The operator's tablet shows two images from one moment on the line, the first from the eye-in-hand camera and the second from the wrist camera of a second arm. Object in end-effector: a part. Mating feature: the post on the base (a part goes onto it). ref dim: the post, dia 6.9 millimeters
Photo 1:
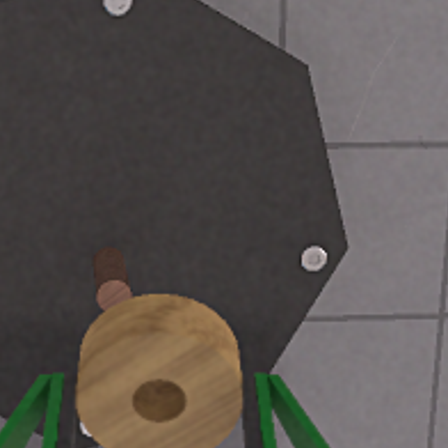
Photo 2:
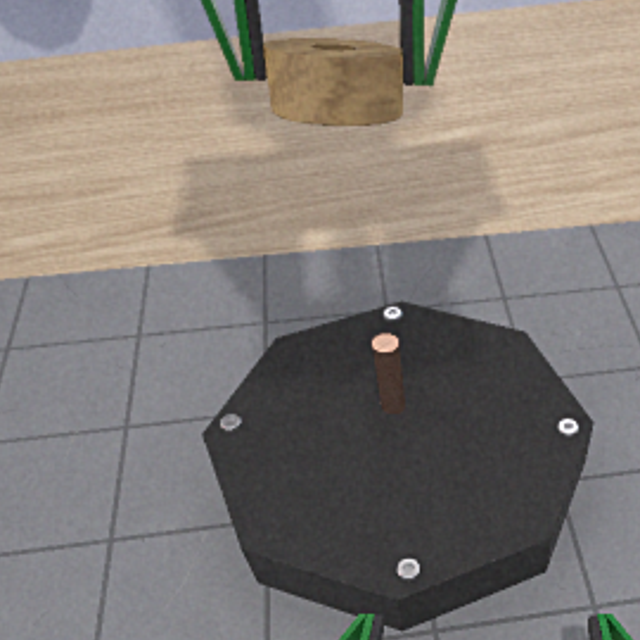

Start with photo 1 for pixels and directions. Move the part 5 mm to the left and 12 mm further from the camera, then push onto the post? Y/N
No. Swing the part's tail end 8° to the right and 14° nearer to the camera, pivoting on its leading end. Then make that move, and guide it straight on.
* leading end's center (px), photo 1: x=159, y=358
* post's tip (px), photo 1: x=114, y=296
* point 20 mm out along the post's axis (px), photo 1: x=120, y=333
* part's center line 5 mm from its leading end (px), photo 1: x=159, y=380
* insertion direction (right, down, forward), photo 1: [-0.09, -0.30, 0.95]
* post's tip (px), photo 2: x=385, y=343
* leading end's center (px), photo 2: x=338, y=112
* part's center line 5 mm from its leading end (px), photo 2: x=335, y=78
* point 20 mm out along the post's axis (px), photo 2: x=376, y=276
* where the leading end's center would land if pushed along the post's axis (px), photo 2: x=378, y=378
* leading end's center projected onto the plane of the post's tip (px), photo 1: x=129, y=235
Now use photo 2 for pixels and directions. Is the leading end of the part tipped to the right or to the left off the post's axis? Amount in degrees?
left, 5°
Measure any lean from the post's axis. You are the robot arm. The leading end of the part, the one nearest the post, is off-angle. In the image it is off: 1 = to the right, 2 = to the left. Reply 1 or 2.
2
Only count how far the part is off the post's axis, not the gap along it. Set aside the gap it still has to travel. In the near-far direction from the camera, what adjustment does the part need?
Move it farther from the camera.
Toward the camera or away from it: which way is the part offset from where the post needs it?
Toward
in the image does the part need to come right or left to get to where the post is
right
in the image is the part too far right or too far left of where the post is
too far left
